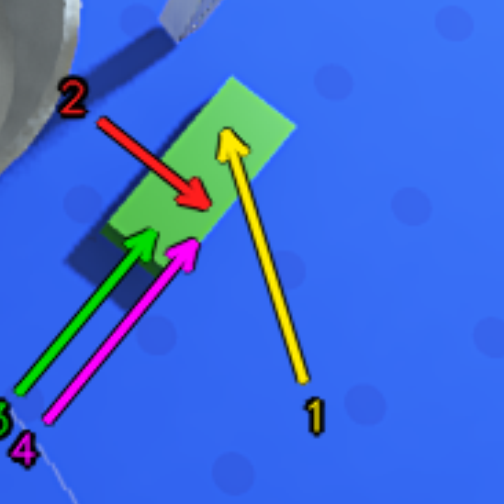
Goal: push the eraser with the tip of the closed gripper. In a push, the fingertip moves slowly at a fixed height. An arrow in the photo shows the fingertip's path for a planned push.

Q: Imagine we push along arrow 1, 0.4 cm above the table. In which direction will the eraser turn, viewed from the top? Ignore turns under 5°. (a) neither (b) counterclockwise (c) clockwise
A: b
